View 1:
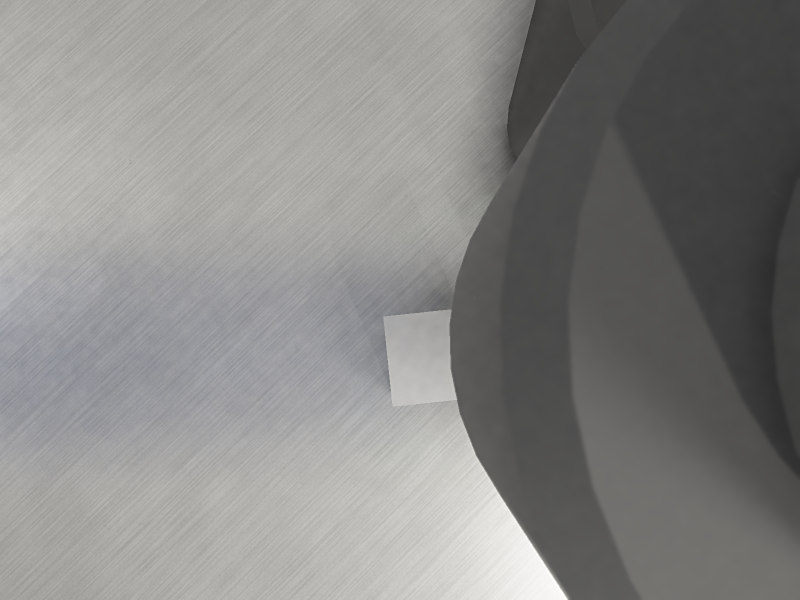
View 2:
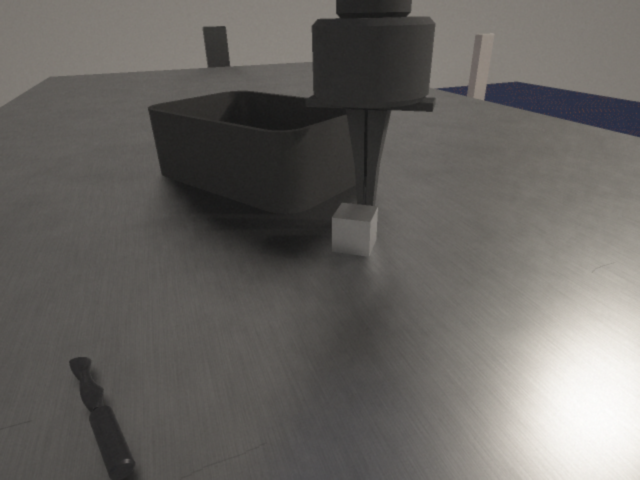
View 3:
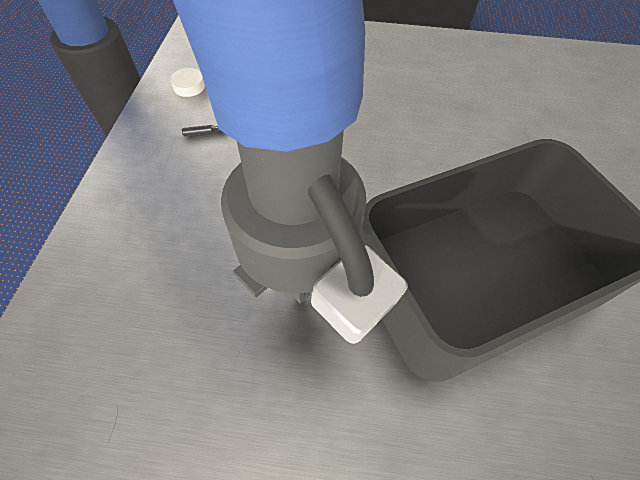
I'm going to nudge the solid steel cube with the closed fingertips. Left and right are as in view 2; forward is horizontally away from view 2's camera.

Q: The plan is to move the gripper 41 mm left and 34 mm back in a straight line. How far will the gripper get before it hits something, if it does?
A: About 24 mm
